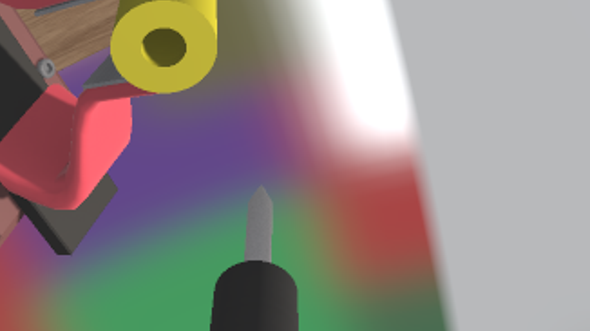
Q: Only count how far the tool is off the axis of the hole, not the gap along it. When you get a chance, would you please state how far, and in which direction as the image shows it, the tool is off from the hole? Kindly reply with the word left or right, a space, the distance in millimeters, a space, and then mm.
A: right 15.6 mm
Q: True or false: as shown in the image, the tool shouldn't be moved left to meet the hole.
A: False
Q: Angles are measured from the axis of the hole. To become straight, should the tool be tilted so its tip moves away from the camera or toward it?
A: It should be tilted so its tip moves toward the camera.
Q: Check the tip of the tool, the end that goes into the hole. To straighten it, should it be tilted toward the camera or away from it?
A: Toward the camera
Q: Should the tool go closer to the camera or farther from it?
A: Closer
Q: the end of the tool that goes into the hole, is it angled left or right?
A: right
